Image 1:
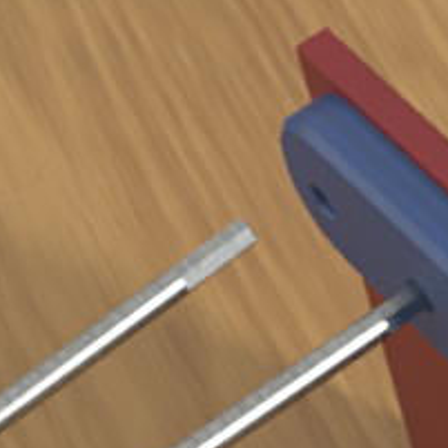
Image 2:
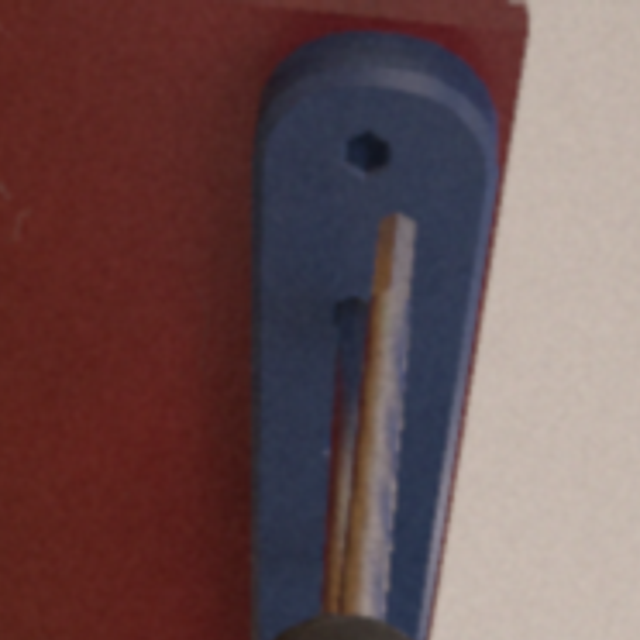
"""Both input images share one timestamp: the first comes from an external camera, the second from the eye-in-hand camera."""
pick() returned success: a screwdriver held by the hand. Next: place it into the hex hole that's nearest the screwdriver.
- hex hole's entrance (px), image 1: (321, 201)
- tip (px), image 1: (248, 229)
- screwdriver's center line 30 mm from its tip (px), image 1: (34, 387)
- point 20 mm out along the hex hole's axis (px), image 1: (179, 295)
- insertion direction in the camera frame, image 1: [0.74, -0.57, 0.35]
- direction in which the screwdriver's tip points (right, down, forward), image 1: [0.72, -0.61, 0.33]
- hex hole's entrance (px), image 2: (366, 155)
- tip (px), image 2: (397, 227)
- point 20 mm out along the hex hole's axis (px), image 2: (359, 304)
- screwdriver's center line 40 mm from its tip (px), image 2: (363, 581)
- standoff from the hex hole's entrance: 10 mm
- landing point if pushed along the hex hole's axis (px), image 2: (399, 158)
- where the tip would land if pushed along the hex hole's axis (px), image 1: (317, 184)
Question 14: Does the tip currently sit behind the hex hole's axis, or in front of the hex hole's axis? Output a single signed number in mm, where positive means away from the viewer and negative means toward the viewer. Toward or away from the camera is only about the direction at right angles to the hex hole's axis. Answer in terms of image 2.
0
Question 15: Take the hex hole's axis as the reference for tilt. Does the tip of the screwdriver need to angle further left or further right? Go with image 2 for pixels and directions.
Further left
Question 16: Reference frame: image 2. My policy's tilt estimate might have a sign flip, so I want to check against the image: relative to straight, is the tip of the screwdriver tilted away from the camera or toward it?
The tip is tilted toward the camera.
